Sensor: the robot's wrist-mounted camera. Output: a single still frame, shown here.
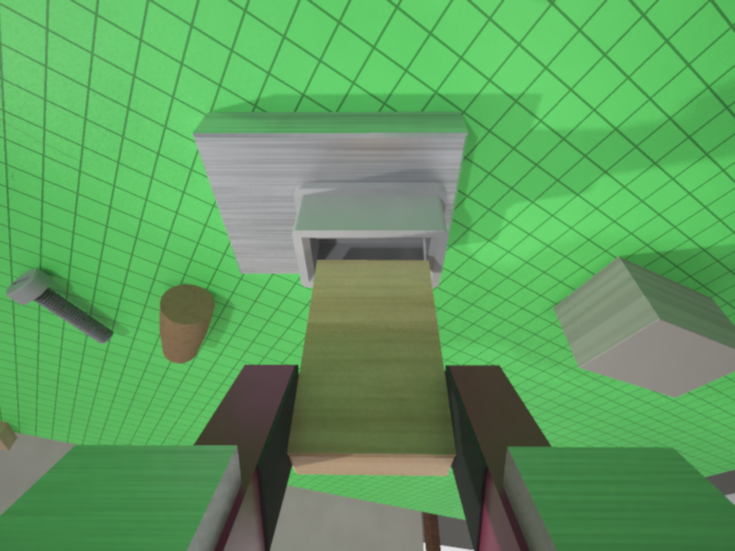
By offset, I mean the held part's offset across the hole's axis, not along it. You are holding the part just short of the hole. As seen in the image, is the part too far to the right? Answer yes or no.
Yes

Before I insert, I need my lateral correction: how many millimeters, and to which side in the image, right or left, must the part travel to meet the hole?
0.8 mm, left

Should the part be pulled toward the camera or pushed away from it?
pulled
